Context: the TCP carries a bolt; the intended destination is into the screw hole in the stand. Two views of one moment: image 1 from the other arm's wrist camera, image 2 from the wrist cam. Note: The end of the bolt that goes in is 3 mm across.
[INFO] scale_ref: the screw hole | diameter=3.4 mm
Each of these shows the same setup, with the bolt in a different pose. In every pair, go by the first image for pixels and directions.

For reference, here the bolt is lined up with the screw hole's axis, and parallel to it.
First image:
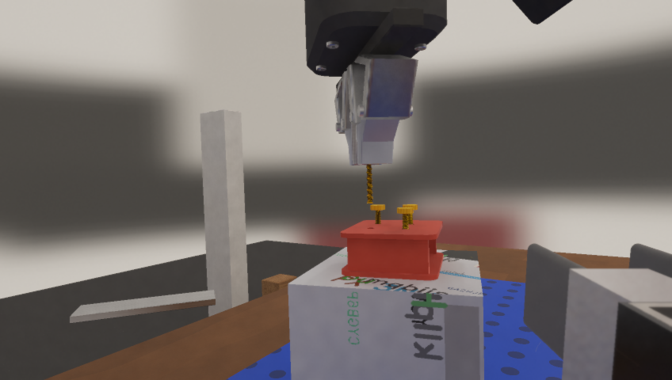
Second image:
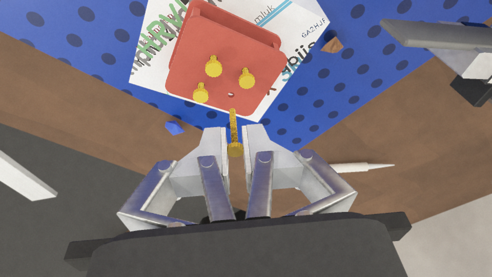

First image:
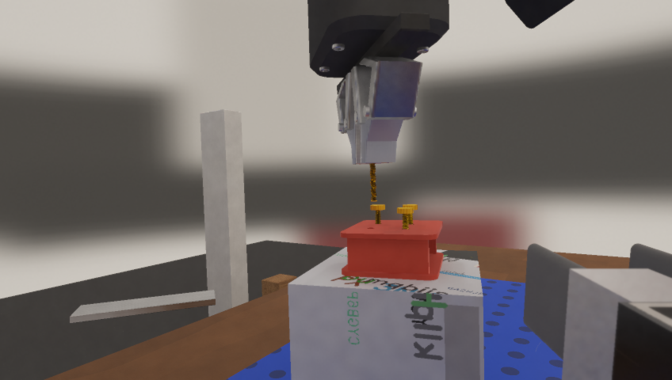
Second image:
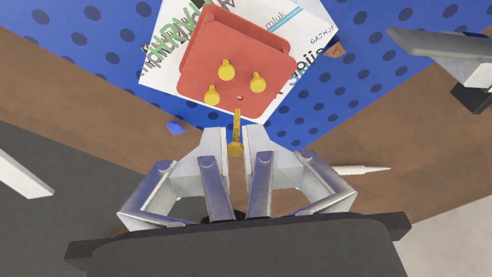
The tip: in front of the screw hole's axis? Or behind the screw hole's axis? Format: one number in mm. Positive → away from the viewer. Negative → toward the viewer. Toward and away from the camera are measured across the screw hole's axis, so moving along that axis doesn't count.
+3

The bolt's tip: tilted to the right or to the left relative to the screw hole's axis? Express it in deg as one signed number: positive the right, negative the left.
+1

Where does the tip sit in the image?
(373, 201)

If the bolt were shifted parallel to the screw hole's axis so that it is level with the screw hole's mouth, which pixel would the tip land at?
(374, 227)

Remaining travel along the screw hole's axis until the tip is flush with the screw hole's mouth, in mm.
12 mm
